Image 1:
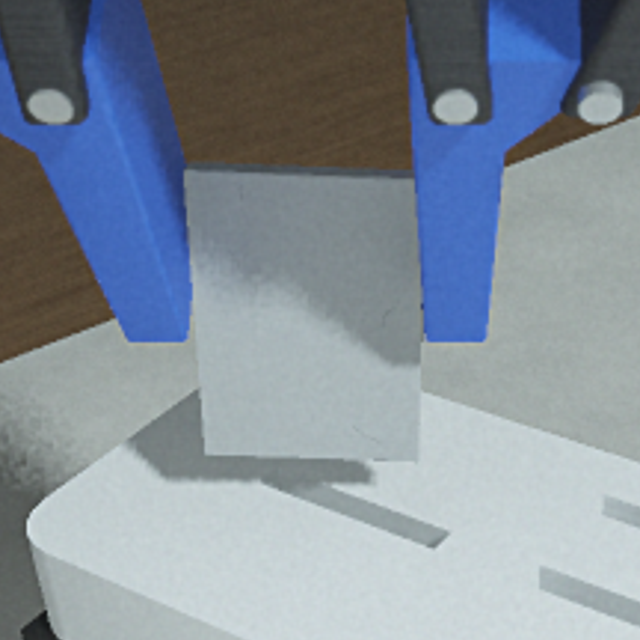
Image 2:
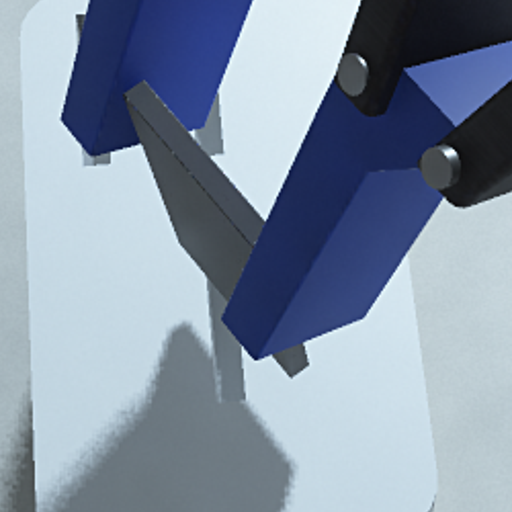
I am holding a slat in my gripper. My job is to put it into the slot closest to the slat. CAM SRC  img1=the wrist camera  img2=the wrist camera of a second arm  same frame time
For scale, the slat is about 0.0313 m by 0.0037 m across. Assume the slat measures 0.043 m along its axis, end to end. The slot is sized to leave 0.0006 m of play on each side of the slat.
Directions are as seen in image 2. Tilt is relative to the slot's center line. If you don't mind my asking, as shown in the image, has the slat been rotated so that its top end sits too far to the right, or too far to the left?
Its top end sits 6° too far to the left.
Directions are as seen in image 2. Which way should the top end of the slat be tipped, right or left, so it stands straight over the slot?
It should be tipped right.
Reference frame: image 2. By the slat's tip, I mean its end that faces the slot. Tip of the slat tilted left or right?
Right
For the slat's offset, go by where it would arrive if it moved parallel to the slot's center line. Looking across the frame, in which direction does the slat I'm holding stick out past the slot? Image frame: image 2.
To the right.
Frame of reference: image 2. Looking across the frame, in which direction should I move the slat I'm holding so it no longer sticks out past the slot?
To the left.
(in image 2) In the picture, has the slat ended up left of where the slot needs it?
No
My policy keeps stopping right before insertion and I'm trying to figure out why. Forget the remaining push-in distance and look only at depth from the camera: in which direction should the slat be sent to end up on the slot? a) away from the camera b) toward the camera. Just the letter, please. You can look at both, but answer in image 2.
a
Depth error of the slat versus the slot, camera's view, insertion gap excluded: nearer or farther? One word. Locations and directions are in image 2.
nearer
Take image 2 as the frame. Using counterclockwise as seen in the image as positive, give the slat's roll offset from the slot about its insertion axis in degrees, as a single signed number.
31
